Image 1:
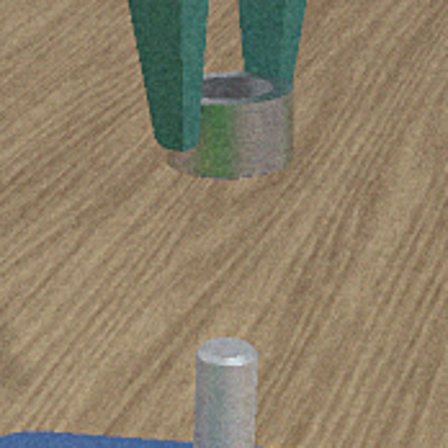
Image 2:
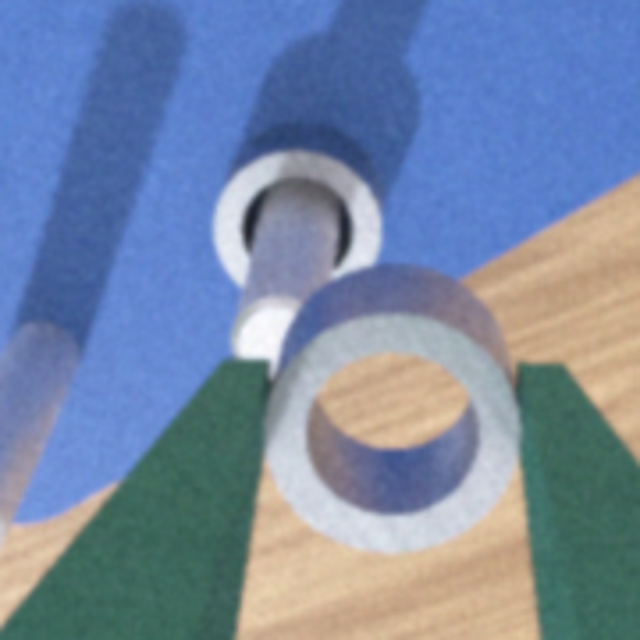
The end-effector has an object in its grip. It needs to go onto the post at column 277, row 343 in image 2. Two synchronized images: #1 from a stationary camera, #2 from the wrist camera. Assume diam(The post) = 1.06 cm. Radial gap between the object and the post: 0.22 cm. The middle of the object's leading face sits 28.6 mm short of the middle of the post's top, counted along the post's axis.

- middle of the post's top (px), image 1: (227,347)
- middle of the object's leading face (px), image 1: (229,160)
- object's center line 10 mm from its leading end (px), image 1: (229,105)
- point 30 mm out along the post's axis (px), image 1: (233,184)
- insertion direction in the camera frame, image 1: [0.05, 0.92, 0.38]
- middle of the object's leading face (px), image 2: (393,373)
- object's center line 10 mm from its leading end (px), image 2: (392,419)
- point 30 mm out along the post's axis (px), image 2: (253,480)
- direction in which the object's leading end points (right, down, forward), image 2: [-0.01, -0.20, 0.98]
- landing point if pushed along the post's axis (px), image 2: (395,258)
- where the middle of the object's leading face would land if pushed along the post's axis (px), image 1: (223,309)
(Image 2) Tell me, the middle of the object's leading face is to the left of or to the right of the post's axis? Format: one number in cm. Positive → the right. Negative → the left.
1.2
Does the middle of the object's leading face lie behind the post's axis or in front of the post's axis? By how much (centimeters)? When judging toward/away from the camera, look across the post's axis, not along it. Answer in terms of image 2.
1.2 cm in front
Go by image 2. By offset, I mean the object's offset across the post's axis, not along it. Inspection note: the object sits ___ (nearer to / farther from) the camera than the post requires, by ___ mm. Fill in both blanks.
Nearer to, 12 mm
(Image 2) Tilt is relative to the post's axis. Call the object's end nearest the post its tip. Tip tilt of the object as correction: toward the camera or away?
As correction, the tip should be tilted 3° toward the camera.
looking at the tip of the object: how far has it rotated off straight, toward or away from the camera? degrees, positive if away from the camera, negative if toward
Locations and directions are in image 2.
+3°
